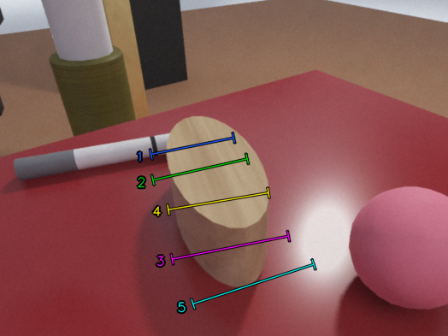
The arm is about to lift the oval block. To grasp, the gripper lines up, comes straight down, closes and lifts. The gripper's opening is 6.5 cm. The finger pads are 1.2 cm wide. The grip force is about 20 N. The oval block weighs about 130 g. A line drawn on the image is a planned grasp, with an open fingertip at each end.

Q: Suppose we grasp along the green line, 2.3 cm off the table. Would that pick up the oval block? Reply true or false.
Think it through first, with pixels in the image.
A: Open fingertips: [152, 180] and [247, 158]
Way in: clear.
The fingers overlap it by 1.9 cm from their tips.
Width at the pads: 5.0 cm
Once gripped, the pads press on it about 5° from head-on.
Weight: about 130 g
Center of mass: [215, 188], 2.0 cm horizontally from the middle of where it's gripped
The pads can hold that.
Answer: true
